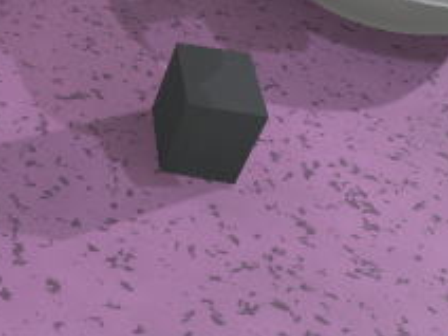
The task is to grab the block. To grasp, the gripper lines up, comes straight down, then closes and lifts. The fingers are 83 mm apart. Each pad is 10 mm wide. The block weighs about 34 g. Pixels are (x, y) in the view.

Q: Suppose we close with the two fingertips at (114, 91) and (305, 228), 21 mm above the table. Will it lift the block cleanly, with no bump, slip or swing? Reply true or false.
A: false
